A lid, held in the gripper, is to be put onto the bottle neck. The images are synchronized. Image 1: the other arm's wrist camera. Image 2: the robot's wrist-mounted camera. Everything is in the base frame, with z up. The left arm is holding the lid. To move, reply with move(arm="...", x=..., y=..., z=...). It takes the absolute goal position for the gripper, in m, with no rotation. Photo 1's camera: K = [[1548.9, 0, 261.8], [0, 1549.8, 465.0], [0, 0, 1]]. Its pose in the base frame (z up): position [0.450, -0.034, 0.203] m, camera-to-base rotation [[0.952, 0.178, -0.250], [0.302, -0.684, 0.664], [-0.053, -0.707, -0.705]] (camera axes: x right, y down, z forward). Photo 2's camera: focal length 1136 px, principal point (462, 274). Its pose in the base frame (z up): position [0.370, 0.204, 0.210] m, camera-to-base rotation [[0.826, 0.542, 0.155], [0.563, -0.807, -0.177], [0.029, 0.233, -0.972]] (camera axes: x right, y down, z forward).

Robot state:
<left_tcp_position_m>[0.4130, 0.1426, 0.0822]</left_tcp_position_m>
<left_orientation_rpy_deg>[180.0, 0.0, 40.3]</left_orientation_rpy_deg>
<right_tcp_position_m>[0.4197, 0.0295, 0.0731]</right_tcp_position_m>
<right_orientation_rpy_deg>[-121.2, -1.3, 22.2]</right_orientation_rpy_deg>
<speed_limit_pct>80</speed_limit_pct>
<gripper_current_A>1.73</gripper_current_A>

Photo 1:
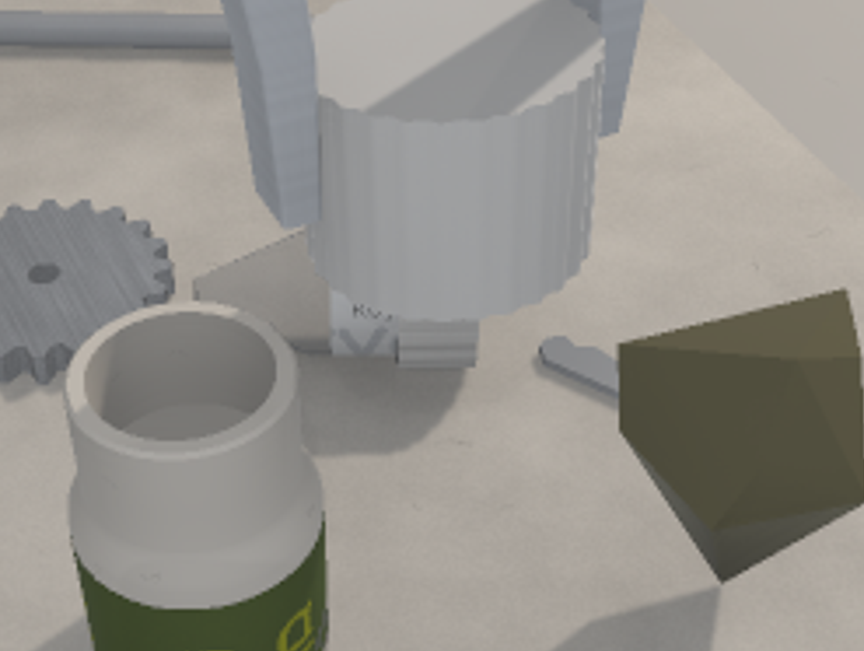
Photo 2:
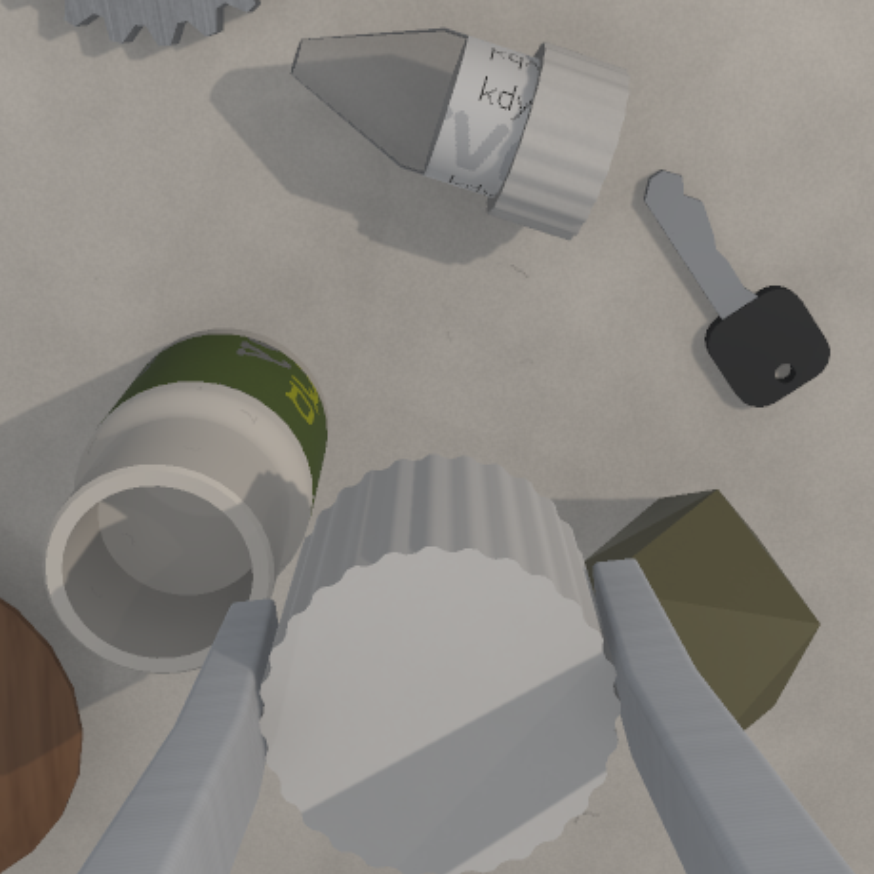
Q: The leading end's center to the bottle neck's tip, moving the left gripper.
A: move(arm="left", x=0.3807, y=0.1178, z=0.0710)
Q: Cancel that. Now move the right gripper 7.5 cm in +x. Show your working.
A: Now at [0.4197, 0.0295, 0.0731]
Move by [0.0750, 0.0000, 0.0000]
x: 0.4197 + 0.0750 = 0.4947
y: 0.0295 + 0.0000 = 0.0295
z: 0.0731 + 0.0000 = 0.0731
Final answer: move(arm="right", x=0.4947, y=0.0295, z=0.0731)
